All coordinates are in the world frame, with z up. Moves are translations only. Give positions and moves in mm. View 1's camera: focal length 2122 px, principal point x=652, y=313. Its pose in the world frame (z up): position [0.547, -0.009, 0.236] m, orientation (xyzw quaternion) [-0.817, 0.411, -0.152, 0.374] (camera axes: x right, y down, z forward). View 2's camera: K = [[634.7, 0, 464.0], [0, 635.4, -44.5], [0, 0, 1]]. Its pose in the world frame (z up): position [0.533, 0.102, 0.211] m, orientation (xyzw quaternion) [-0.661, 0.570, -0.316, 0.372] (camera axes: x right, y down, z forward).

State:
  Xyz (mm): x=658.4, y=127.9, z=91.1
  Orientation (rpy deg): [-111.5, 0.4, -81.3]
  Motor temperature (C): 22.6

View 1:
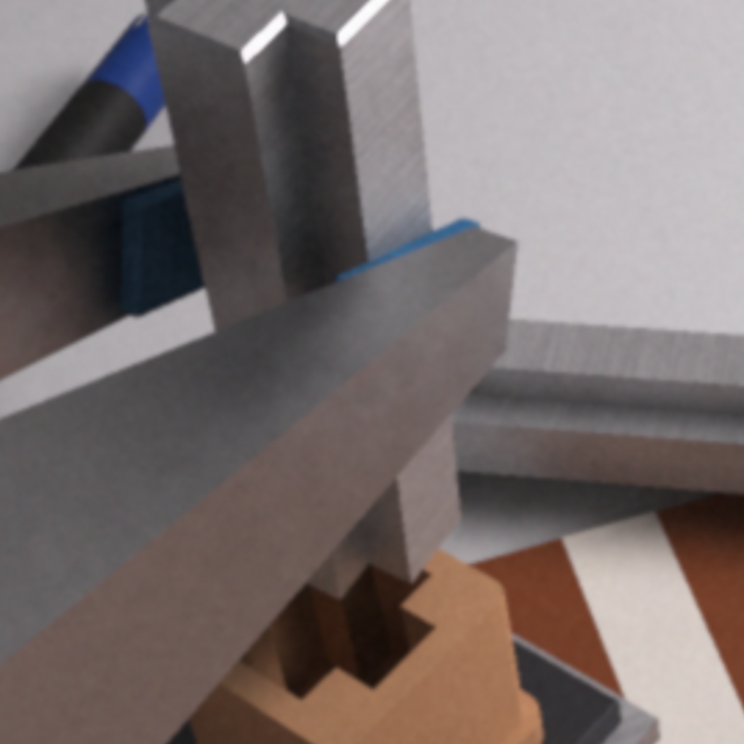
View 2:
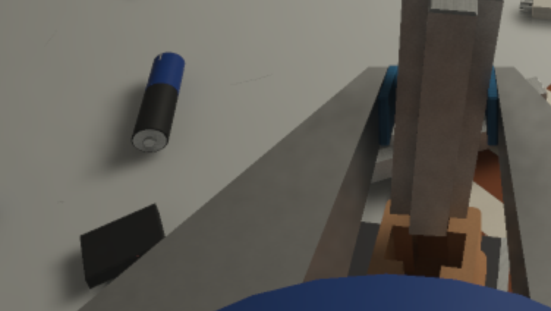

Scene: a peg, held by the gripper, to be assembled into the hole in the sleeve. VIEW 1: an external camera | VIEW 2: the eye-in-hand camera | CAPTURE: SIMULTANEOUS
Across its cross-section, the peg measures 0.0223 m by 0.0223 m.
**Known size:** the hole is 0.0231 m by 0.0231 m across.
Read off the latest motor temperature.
22.6 C
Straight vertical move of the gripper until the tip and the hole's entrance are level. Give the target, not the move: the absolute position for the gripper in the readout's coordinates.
x=658.4, y=127.9, z=79.3
